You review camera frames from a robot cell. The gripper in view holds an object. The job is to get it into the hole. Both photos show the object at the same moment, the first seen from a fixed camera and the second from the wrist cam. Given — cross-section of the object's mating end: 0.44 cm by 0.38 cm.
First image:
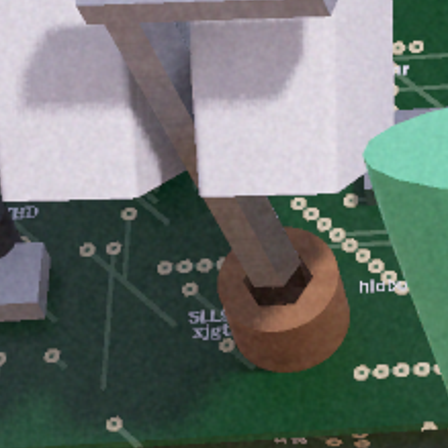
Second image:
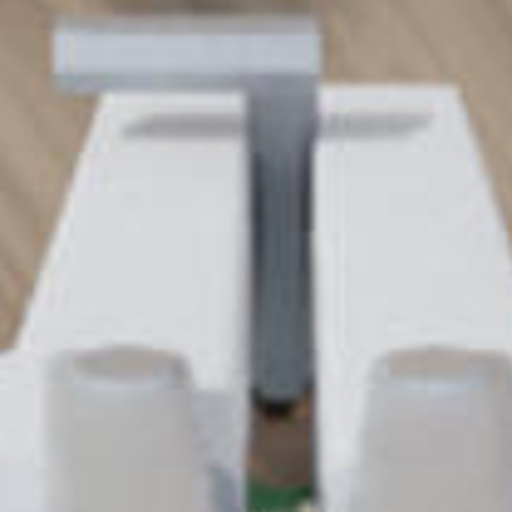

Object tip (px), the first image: (272,264)
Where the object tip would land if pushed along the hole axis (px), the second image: (284,390)
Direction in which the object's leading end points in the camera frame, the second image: [0.00, 0.56, 0.83]
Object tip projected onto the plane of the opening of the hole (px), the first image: (277,278)
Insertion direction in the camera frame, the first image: [0.04, 0.56, 0.83]
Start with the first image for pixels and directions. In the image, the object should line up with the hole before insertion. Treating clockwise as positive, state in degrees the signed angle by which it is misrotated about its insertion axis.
+5.4°
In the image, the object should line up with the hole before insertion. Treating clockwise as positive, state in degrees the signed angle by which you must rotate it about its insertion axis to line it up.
-5.4°
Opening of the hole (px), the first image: (277,278)
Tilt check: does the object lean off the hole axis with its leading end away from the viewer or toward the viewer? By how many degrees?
1.1 degrees away
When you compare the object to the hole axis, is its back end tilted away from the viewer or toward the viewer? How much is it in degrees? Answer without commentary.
1.1 degrees toward
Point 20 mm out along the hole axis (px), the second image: (256,249)
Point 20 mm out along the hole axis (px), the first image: (231,129)
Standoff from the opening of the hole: 2.1 mm
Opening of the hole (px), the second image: (283,390)
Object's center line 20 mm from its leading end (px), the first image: (197,127)
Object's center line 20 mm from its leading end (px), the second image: (281,216)
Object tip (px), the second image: (281,376)
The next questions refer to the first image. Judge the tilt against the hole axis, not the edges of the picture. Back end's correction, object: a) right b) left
a
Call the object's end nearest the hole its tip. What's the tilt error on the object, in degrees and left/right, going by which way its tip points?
5.8° right
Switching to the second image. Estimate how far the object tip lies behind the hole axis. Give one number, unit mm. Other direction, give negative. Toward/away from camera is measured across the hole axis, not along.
0.0
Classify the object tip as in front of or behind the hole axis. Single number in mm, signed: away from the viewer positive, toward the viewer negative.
0.0
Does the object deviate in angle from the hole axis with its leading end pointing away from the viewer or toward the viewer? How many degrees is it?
2.3 degrees toward
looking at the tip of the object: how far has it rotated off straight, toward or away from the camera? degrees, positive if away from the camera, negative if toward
-2.3°
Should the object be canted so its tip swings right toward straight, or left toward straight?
Right
